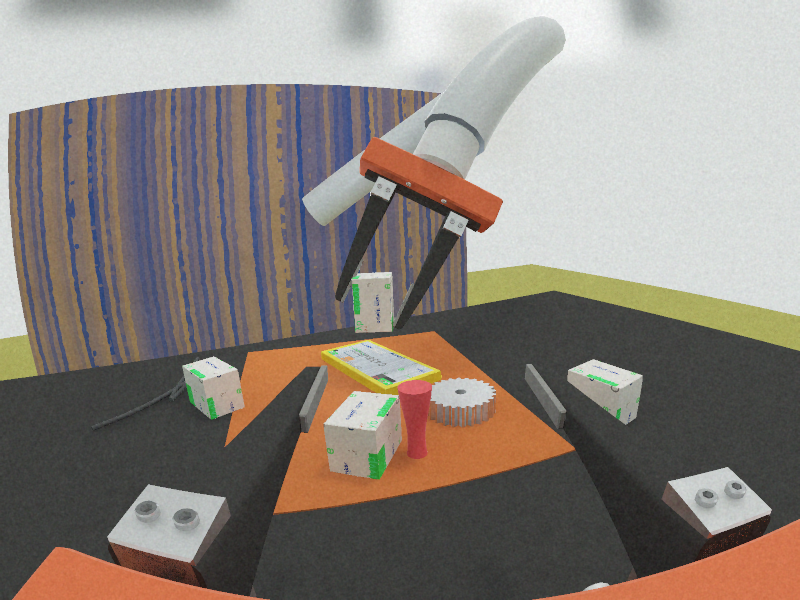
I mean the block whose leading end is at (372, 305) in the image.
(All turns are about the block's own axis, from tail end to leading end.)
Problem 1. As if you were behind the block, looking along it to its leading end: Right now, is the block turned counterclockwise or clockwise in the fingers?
clockwise
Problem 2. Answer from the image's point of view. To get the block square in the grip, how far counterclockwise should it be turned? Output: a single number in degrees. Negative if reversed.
-28.4
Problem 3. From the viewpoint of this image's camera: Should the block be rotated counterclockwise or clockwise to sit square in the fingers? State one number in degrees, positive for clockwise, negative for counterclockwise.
28.4
